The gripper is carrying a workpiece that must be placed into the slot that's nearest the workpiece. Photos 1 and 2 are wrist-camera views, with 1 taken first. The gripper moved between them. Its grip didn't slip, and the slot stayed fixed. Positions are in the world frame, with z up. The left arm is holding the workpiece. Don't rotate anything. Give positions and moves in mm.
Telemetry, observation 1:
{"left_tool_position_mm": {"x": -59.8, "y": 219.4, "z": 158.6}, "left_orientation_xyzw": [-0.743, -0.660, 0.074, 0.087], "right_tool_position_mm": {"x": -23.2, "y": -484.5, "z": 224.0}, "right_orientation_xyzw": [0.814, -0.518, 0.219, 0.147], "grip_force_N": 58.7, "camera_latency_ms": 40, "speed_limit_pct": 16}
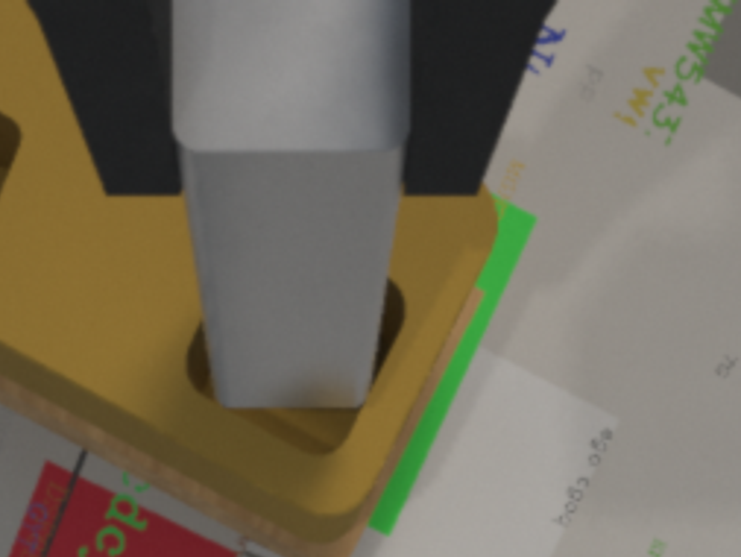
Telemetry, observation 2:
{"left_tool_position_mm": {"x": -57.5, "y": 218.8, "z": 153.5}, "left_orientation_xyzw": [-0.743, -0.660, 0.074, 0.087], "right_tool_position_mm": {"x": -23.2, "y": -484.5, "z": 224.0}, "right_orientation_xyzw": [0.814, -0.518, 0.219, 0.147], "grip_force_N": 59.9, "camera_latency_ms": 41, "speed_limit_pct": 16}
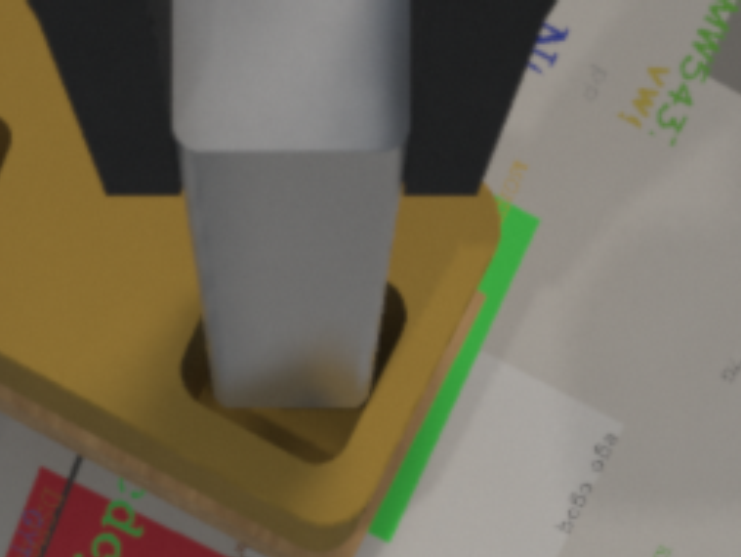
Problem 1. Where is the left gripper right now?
{"x": -57.5, "y": 218.8, "z": 153.5}

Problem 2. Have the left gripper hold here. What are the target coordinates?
{"x": -57.5, "y": 218.8, "z": 153.5}
